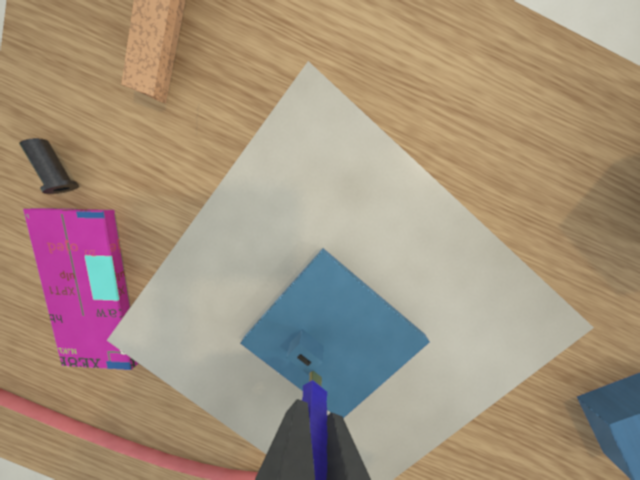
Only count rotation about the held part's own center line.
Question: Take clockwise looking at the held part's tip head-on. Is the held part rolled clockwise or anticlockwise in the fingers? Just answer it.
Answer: anticlockwise
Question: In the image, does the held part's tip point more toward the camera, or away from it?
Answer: away
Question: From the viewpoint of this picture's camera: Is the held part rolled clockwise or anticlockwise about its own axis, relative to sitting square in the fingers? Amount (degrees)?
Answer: 19° clockwise
